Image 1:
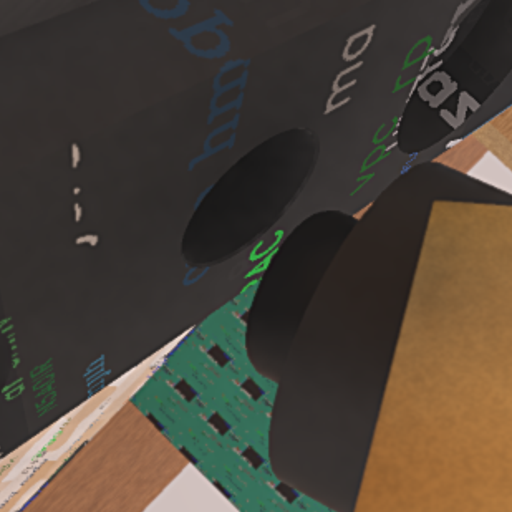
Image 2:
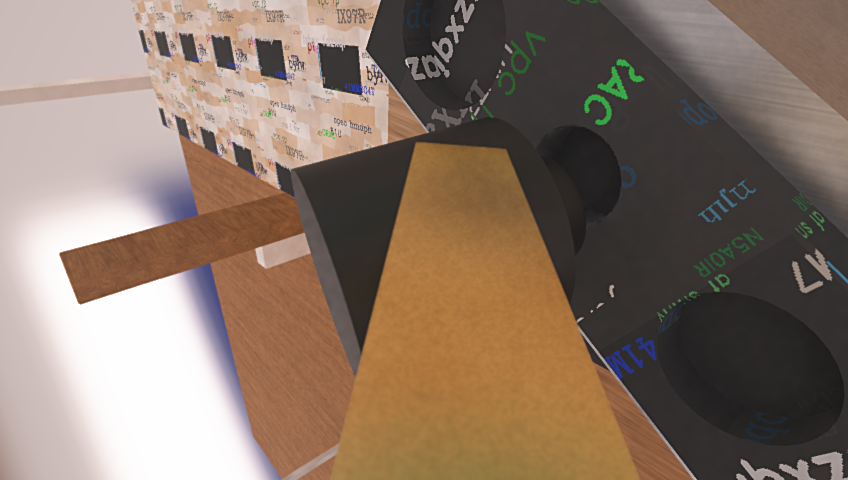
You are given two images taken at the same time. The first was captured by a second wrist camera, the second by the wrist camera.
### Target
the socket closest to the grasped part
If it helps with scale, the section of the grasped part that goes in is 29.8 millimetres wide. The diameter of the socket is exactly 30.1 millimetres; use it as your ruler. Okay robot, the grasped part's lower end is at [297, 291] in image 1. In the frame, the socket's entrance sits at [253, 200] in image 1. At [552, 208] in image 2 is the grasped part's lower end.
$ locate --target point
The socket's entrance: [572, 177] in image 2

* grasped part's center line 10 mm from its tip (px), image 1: [349, 317]
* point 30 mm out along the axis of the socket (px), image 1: [378, 322]
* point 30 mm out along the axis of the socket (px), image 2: [506, 203]
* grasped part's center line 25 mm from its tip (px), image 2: [471, 235]
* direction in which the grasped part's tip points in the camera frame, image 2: [0.91, -0.30, 0.28]
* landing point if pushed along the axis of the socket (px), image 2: [587, 192]
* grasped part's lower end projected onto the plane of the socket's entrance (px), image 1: [224, 219]
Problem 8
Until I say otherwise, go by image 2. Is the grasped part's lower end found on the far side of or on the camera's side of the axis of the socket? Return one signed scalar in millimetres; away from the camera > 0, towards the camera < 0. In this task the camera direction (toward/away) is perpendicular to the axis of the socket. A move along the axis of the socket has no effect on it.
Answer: -2.8
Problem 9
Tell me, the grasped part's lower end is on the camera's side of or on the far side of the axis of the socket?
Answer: camera's side
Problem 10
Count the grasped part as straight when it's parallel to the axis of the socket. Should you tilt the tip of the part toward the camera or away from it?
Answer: away
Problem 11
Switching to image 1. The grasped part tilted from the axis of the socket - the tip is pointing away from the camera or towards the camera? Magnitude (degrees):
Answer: 9° away
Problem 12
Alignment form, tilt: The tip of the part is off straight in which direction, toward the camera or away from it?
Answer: The tip is off straight by 9° away from the camera.
